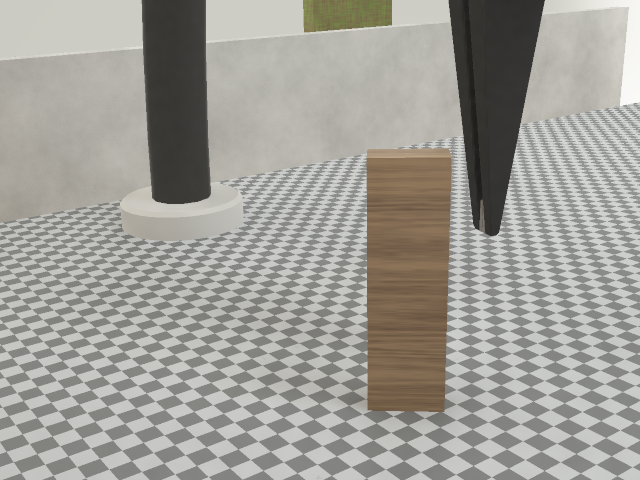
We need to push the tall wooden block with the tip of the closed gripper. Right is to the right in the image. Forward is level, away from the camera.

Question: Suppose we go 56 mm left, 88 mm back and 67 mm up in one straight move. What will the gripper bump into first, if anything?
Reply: The tall wooden block
